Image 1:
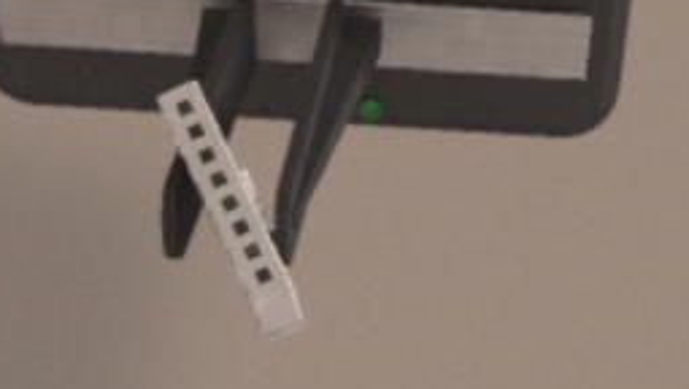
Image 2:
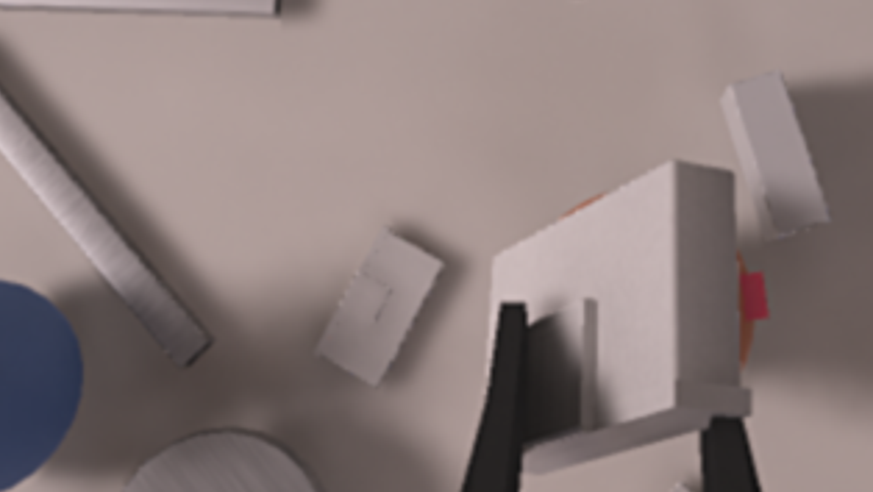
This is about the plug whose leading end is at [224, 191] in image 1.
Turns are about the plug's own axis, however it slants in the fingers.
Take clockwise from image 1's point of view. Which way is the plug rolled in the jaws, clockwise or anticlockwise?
anticlockwise
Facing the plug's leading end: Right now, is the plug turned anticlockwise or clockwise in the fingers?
anticlockwise
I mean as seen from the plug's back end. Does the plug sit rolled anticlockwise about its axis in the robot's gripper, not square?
no
